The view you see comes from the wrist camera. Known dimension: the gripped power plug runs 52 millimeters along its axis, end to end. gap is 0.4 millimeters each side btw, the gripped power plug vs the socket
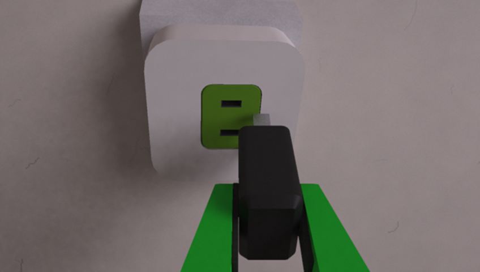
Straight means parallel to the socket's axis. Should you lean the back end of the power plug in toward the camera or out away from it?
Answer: toward

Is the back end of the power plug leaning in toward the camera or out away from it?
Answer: away

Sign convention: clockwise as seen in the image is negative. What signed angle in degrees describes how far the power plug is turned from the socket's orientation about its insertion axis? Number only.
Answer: 4

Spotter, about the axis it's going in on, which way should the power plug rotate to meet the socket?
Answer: Clockwise

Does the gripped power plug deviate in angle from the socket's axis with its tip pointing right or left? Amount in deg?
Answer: right, 8°

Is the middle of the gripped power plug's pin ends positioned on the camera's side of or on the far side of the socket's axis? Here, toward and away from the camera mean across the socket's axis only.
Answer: far side

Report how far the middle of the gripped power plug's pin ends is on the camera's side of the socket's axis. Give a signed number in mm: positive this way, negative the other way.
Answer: -7

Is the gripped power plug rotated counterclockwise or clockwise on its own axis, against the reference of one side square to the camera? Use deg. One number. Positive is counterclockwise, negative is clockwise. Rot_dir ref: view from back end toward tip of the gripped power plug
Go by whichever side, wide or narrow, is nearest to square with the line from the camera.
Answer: -6

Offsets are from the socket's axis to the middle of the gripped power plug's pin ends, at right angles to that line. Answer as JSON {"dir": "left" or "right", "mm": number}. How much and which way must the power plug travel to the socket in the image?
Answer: {"dir": "left", "mm": 10}

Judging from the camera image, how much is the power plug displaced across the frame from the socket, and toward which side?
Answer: 10 mm toward the right

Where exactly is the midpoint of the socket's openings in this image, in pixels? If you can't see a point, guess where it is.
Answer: x=230, y=118

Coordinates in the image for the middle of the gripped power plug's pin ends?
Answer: x=260, y=128

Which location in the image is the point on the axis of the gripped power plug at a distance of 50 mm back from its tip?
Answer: x=269, y=231

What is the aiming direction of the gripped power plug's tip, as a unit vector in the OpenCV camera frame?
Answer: [-0.01, -0.61, 0.79]

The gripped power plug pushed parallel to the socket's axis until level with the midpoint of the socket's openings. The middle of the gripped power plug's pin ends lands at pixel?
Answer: x=259, y=126

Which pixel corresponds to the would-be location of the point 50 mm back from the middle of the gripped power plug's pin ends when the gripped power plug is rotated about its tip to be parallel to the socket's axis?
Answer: x=290, y=217
